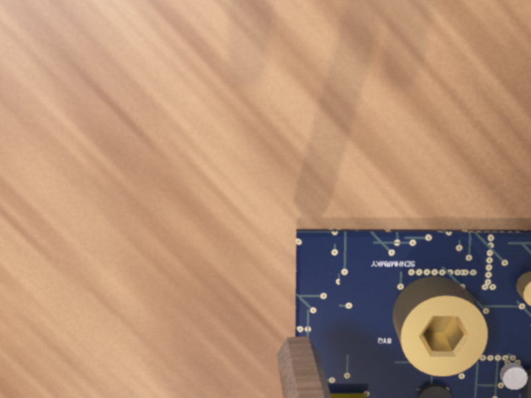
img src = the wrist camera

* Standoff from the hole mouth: 9.6 mm
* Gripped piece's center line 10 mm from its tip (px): [304, 384]
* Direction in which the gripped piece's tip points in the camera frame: [-0.08, -0.21, 0.97]
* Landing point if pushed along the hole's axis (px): [296, 327]
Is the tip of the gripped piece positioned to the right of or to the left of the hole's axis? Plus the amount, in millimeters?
24.9 mm left
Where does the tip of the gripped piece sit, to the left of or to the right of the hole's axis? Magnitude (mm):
24.9 mm left
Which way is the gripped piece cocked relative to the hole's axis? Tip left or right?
Left
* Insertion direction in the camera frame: [0.00, -0.20, 0.98]
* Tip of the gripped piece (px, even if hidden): [297, 352]
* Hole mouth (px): [444, 336]
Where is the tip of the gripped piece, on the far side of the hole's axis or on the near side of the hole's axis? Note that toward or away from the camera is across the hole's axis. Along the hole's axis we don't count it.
Near side
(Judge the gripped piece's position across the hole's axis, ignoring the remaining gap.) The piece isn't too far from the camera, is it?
No, it isn't.
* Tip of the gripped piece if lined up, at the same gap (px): [457, 362]
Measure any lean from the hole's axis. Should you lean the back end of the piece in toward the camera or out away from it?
toward
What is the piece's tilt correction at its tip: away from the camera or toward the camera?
The tip needs 2° away from the camera.
